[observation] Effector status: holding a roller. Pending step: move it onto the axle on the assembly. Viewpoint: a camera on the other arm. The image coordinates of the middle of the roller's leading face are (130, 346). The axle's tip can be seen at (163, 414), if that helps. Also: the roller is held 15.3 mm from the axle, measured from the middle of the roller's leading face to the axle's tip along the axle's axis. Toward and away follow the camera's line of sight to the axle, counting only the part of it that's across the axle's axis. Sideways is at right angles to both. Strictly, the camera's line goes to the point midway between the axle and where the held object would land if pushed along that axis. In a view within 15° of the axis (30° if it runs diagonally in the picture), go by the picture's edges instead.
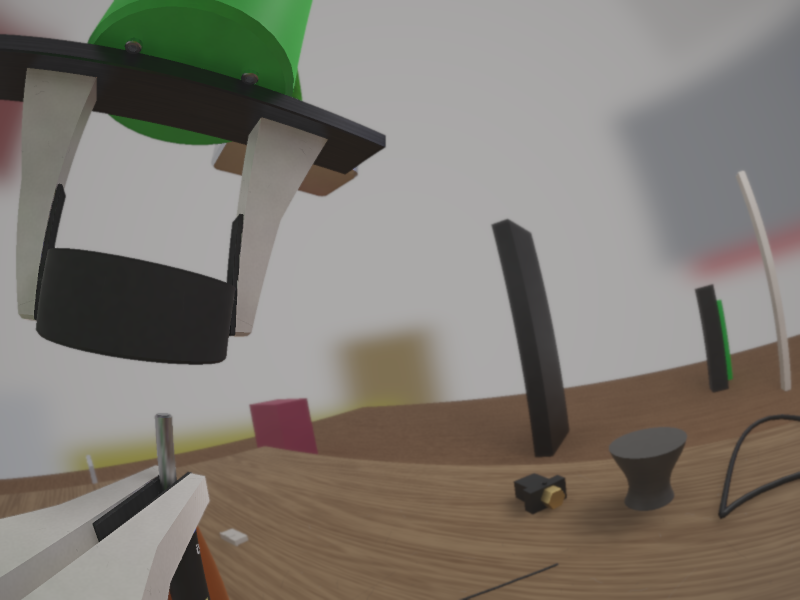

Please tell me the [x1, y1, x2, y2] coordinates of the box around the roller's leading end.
[35, 329, 225, 365]

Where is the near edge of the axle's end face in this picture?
(163, 415)

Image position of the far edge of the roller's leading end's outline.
(134, 339)

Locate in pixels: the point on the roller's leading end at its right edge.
(223, 358)

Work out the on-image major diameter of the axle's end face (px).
14 px

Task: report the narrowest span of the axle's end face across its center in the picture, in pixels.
3 px

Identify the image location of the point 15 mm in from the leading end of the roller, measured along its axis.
(139, 281)

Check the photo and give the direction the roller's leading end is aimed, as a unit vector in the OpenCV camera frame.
[-0.11, 0.99, -0.12]

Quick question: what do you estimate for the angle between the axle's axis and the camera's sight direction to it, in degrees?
80°

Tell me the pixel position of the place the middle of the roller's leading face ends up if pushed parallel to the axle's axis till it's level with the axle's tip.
(130, 413)

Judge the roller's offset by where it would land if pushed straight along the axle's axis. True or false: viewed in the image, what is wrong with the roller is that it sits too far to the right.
False

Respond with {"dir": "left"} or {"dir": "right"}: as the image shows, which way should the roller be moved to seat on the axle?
{"dir": "right"}

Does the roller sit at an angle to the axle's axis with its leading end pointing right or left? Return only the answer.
left

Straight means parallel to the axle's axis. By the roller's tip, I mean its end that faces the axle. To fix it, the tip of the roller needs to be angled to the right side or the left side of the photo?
It needs to be angled to the right side.

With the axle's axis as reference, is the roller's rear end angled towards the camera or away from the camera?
towards

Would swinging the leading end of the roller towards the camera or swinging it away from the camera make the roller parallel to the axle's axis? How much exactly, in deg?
towards, 5°
